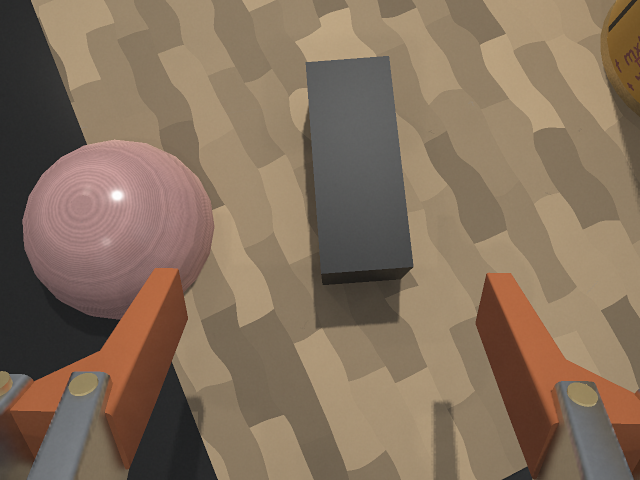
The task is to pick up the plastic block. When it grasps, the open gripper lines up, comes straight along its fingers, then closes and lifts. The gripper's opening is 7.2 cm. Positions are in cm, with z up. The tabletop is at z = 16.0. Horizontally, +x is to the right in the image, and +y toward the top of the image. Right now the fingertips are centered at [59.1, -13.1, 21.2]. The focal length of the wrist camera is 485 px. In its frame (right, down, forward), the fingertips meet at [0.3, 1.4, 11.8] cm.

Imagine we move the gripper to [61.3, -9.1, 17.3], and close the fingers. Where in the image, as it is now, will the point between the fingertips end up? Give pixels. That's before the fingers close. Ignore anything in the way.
[396, 189]

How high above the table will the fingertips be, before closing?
1.3 cm

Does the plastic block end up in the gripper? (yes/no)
yes
